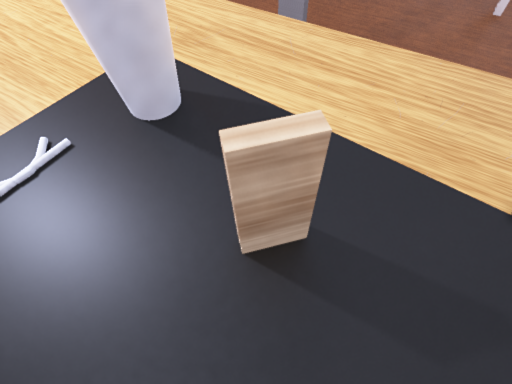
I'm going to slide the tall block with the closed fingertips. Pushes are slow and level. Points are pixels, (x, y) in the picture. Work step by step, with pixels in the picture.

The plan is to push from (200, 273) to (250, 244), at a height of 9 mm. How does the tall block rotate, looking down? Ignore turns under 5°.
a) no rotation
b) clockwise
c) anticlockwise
Center of mass: (273, 196)
The line of the push goes through the center of mass.
That leaves almost no lever to turn it.
Answer: a
